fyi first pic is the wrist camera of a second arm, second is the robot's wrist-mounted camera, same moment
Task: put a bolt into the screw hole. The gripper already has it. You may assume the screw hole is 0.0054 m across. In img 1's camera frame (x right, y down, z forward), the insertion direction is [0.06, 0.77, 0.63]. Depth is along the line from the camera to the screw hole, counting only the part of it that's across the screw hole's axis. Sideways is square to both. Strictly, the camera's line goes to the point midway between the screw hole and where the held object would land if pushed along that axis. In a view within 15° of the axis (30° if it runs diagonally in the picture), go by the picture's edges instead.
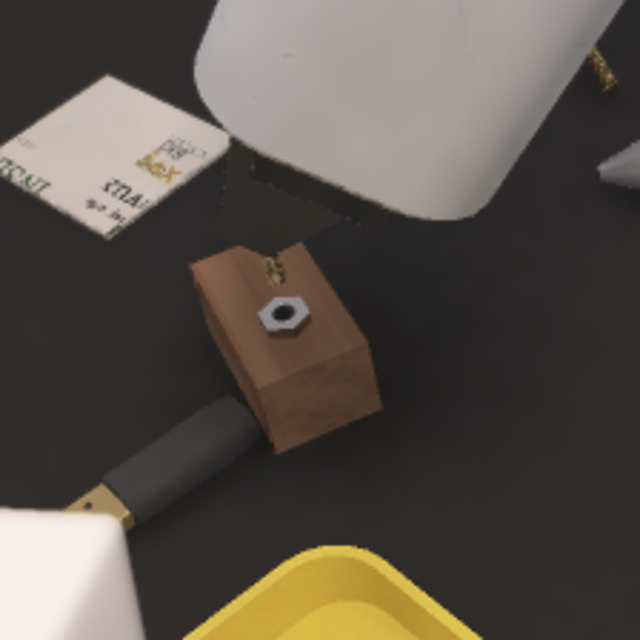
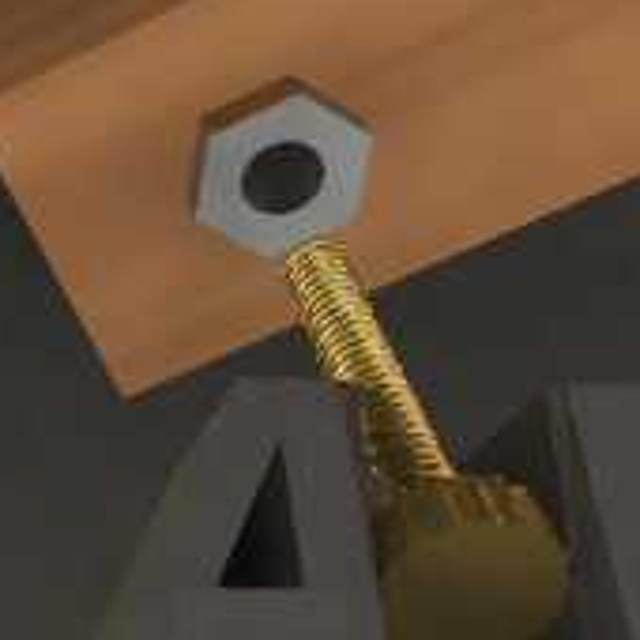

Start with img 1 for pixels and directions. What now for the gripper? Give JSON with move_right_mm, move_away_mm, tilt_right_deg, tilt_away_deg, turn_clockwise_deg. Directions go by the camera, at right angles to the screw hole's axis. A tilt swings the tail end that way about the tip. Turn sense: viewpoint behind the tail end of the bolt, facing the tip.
{"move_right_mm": -0.4, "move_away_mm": 0.4, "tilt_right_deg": 0, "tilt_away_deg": 0, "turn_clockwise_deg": 0}
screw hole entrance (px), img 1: (283, 312)
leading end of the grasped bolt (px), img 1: (277, 280)
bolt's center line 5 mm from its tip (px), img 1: (272, 263)
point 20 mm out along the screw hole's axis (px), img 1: (266, 245)
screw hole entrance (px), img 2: (282, 178)
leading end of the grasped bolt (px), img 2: (314, 266)
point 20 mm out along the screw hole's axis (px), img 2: (363, 349)
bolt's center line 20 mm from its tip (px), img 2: (407, 464)
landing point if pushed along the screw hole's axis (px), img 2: (277, 186)
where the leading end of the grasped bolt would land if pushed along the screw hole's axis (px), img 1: (286, 313)

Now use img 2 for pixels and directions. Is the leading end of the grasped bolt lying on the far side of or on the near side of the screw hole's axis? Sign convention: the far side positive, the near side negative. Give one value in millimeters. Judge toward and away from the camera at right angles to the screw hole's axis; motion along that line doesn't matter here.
+0.3
